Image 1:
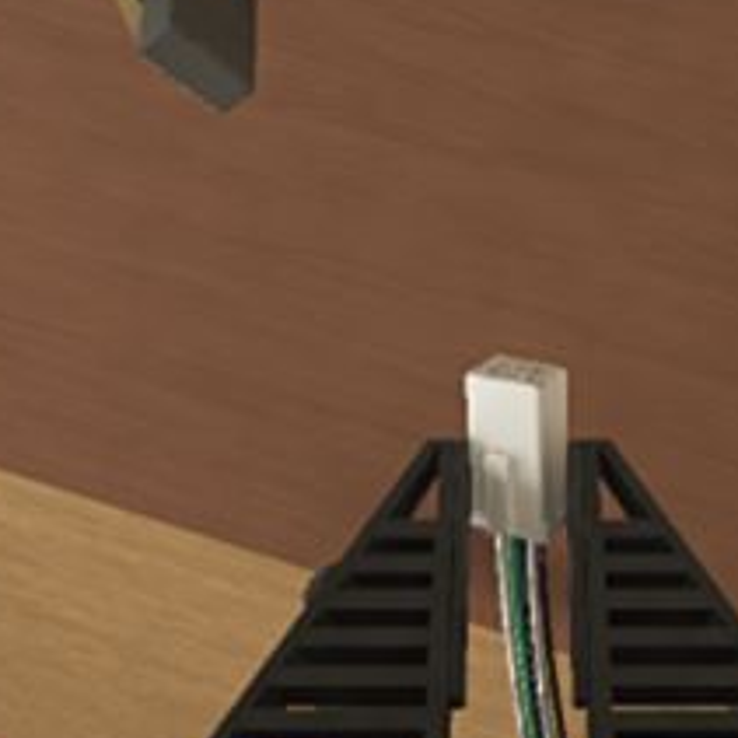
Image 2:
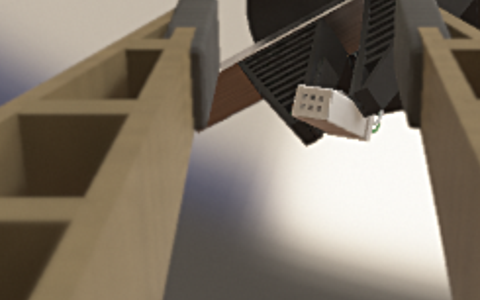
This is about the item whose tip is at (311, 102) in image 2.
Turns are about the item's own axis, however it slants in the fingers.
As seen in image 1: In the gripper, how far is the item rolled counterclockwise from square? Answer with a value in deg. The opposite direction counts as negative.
-30.8
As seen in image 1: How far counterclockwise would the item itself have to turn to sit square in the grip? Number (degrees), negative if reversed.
30.8
